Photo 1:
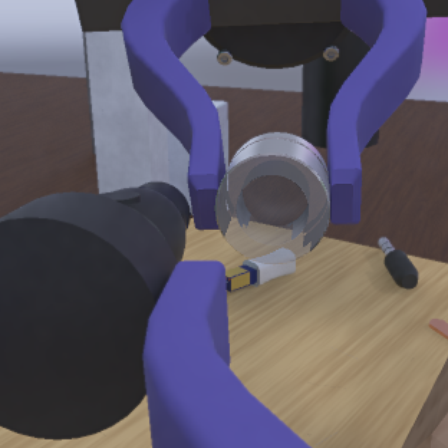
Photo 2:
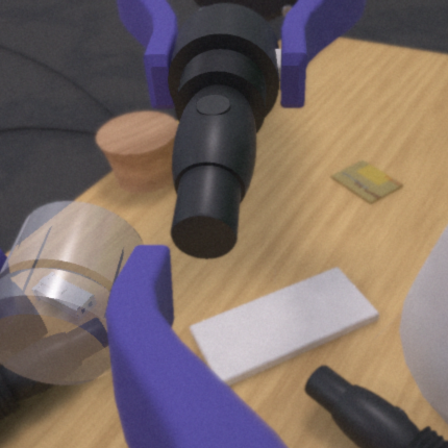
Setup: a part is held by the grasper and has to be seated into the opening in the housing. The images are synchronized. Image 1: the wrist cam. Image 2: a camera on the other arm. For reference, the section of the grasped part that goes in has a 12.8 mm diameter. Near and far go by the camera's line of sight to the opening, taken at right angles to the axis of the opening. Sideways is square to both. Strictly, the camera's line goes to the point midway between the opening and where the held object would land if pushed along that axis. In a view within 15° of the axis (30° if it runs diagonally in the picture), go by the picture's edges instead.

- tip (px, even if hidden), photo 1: (159, 212)
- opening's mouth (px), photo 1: (272, 210)
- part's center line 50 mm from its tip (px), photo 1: (85, 290)
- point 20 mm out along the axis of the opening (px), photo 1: (265, 242)
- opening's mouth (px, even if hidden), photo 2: (85, 246)
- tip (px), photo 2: (203, 238)
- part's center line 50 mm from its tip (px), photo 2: (223, 89)
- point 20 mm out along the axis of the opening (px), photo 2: (108, 181)
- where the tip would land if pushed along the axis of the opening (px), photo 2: (202, 246)
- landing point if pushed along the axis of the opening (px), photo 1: (161, 209)

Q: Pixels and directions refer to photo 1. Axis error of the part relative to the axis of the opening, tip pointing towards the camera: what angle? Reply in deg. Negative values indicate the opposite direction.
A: -4

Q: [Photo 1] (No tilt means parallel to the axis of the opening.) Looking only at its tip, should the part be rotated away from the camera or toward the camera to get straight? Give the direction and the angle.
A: Toward the camera, 4°

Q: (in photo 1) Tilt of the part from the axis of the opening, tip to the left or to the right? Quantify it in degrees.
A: right, 2 degrees

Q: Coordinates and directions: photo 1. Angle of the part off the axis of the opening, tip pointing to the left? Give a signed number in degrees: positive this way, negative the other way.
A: -2

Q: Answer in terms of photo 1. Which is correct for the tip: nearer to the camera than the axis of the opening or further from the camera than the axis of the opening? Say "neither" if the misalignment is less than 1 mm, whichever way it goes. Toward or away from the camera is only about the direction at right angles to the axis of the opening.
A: further

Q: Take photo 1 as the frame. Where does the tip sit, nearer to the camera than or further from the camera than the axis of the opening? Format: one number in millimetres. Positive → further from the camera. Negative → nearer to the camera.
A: 9.6
